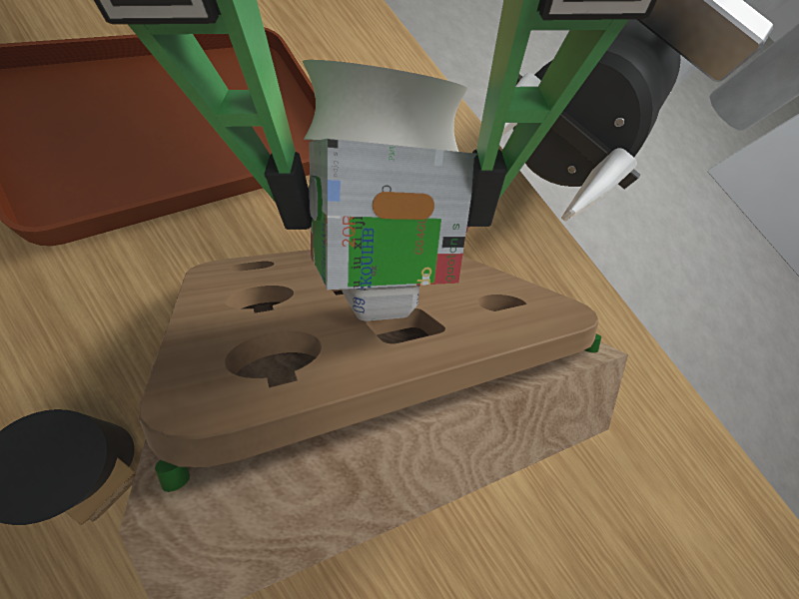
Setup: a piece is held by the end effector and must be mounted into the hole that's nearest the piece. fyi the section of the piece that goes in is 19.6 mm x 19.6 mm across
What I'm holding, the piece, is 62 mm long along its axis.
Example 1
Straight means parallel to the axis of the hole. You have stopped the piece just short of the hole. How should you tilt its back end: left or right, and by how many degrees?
Left, 5°
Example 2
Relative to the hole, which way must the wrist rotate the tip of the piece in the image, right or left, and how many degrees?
Right, 5 degrees
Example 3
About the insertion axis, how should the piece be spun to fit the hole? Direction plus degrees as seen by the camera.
CCW 4°
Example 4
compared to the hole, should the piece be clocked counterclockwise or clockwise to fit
counterclockwise
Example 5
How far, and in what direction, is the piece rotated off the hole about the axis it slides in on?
4 degrees clockwise
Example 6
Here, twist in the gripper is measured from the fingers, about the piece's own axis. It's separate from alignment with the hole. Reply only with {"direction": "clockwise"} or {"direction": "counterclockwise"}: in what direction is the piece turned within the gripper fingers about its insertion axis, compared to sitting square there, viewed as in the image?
{"direction": "counterclockwise"}
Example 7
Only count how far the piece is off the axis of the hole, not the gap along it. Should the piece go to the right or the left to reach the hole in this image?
The right
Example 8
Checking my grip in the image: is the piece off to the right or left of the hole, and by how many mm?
Left, 8 mm
